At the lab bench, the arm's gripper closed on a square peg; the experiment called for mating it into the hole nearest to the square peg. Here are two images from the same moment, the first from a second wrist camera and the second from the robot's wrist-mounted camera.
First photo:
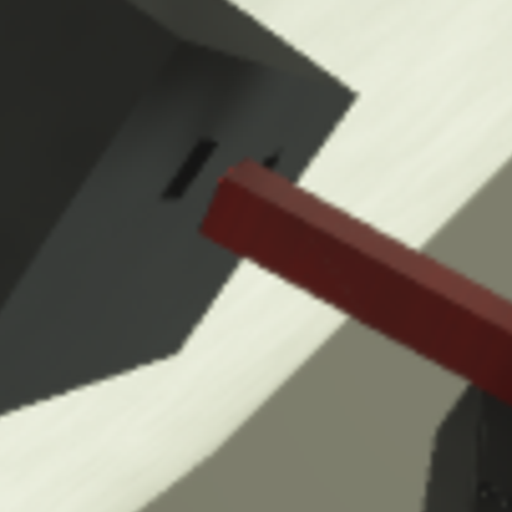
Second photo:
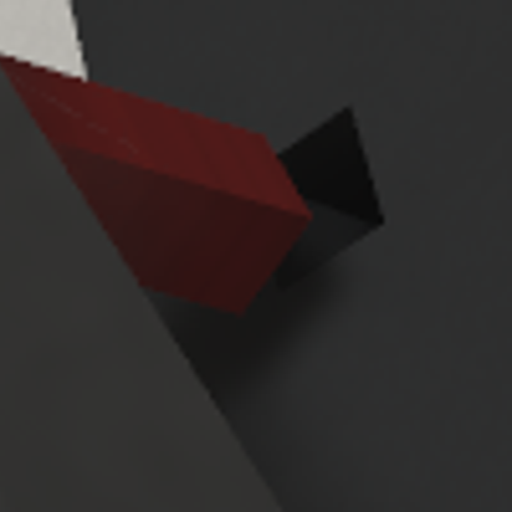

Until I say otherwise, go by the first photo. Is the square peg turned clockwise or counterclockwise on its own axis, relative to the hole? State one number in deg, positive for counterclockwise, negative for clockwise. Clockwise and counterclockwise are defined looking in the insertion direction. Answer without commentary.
17
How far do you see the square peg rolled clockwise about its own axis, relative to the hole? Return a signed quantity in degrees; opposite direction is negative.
-17
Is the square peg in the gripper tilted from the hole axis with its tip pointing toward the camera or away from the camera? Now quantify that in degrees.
1° toward
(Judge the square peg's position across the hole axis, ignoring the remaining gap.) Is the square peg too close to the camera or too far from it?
Too close
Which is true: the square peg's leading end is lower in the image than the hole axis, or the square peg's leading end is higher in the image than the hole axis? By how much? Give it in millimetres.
0.0 mm
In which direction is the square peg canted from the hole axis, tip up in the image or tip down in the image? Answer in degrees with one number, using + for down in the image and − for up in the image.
8
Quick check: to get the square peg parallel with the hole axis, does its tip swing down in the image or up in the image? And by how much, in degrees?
8° up
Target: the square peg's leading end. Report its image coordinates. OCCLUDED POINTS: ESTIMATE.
[221, 194]
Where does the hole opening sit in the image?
[189, 170]
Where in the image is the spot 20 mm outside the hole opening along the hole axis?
[336, 281]
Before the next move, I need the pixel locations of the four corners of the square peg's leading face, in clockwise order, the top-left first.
[221, 174], [246, 157], [221, 213], [197, 232]
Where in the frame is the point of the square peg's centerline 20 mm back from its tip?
[388, 285]
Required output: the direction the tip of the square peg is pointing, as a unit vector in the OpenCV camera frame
[-0.88, -0.48, 0.00]
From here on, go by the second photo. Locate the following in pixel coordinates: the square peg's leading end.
[255, 225]
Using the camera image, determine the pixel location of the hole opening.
[314, 198]
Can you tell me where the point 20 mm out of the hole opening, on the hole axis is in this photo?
[53, 93]
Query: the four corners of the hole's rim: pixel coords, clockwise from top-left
[248, 174], [350, 104], [385, 223], [279, 293]
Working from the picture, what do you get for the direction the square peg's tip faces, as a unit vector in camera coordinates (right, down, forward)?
[0.88, 0.27, 0.39]
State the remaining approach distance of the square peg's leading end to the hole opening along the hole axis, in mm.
5.2 mm
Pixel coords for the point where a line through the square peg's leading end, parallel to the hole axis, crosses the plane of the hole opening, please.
[320, 250]
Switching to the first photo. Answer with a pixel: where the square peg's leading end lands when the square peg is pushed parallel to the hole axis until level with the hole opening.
[183, 166]
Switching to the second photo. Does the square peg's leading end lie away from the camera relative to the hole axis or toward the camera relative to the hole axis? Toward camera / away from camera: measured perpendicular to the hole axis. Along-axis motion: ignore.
Toward
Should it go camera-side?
No.
